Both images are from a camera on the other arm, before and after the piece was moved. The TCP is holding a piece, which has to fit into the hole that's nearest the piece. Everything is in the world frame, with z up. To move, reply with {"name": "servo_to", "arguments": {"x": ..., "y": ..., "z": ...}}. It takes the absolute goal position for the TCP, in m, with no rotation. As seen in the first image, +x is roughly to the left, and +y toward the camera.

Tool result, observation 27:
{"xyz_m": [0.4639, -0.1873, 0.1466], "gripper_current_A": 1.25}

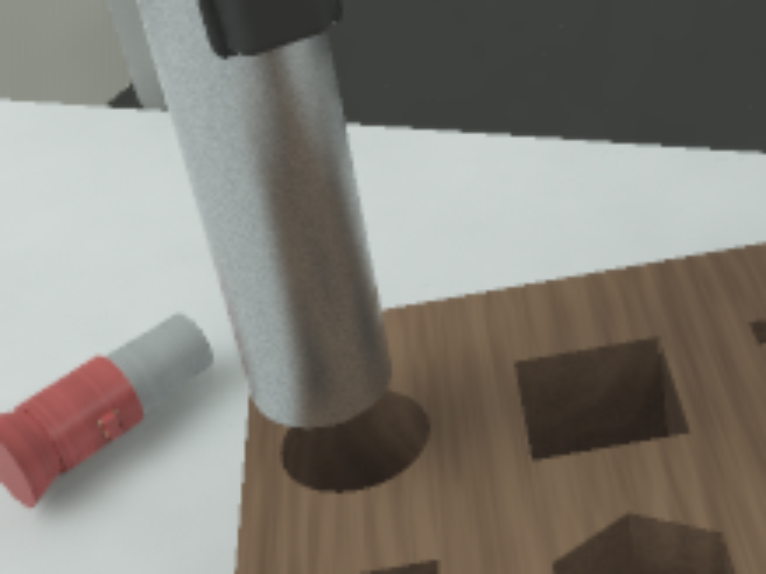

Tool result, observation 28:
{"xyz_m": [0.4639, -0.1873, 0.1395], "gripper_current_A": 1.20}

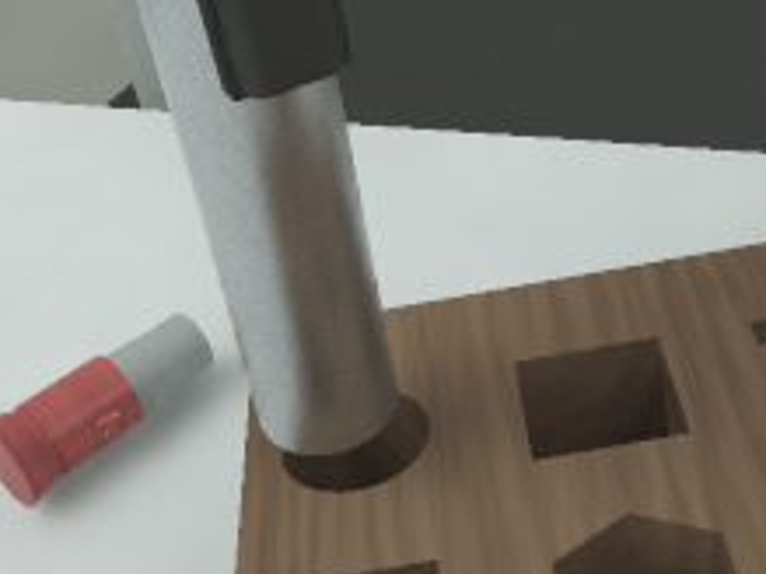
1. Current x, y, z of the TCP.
[0.4639, -0.1873, 0.1395]
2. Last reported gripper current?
1.20 A
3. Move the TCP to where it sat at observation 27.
{"name": "servo_to", "arguments": {"x": 0.4639, "y": -0.1873, "z": 0.1466}}
